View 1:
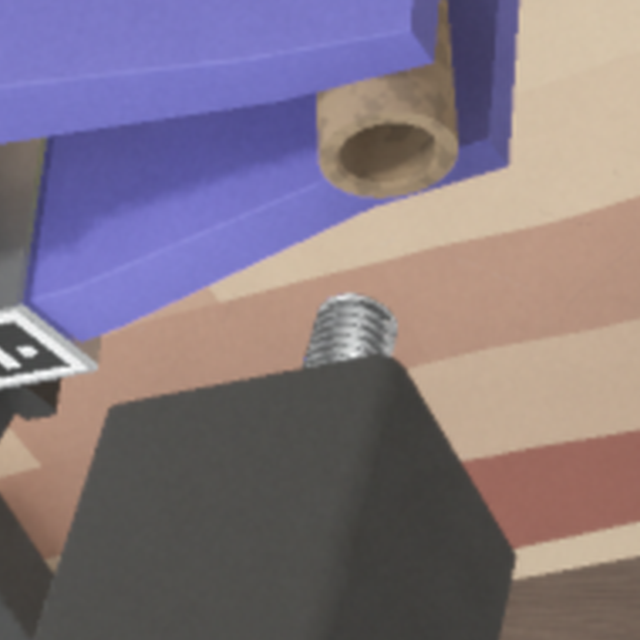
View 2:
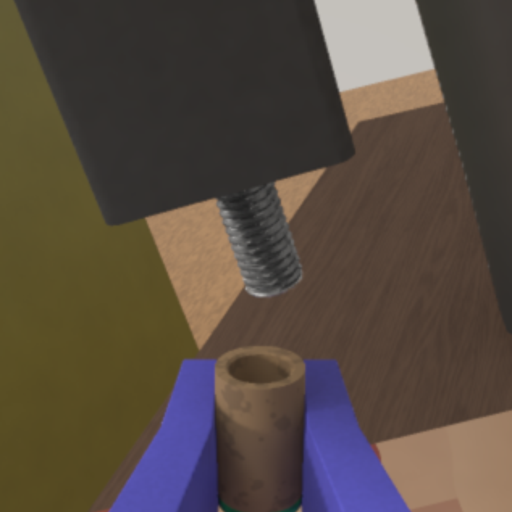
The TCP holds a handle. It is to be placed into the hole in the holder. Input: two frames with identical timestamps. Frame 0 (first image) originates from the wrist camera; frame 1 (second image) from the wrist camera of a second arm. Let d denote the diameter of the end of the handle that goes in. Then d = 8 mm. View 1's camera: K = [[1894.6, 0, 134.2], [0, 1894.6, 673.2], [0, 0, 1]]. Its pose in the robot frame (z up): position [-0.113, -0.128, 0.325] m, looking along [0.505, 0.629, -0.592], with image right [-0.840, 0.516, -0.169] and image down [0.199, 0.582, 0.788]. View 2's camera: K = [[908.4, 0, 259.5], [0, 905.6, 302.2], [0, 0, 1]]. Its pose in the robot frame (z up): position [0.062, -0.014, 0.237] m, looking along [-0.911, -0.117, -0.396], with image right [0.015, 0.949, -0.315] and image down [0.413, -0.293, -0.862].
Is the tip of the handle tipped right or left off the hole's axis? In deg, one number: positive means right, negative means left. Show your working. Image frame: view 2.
Tip at (275, 281)
30 mm back along its center line: (203, 67)
If it were straight, that would be at (276, 48)
The difference has a component of 72.7 px left
At about 8.59 px/mm, that's 72.7 / 8.59 = 8.5 mm
Its rear end leans asin(8.5 / 30) = 16° that way, so its tip points right
So: 16
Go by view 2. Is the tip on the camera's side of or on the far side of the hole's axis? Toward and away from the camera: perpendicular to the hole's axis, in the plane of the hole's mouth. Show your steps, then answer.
View 2: tip at (275, 281), hole at (260, 366)
View 1: tip at (357, 321), hole at (388, 156)
Let g be the gap along the axis, d the offset away from view 2's camera, and s the offset to the right in view 2
s ≈ 2.0 mm
In view 2 it looks 11.1 mm out along the axis: 0.88 g + 0.48 d = 11.1
In view 1 it looks -3.8 mm across the axis (right is positive): 0.93 d + 0.38 s = -3.8
Solving: g = 15.3 mm, d = -4.9 mm
So: Camera's side
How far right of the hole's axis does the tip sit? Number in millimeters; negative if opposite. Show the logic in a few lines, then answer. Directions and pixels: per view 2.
Tip at (275, 281), hole at (260, 366)
Gap along the axis ≈ 15.3 mm
Pushed straight in, it lands at (274, 383)
Its miss has a component of 14.4 px right
Scale that way ≈ 7.09 px/mm
Offset = 14.4 / 7.09 = 2.0 mm
So: 2.0
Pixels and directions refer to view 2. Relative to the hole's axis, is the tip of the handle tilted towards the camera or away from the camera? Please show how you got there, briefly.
If it were straight, the handle would be seen about 67° from end-on
It's seen about 60° from end-on
Its rear end leans 67 - 60 = 7° towards the camera, so its tip points away from the camera
So: Away
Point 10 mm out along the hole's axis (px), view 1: (393, 246)
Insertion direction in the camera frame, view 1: [0.00, -0.93, 0.36]
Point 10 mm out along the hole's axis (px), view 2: (260, 303)
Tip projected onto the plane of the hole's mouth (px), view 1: (350, 184)
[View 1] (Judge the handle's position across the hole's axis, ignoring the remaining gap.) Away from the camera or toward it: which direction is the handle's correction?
Toward the camera.
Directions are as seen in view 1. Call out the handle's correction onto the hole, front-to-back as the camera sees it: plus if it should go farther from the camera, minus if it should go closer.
-3.8 mm
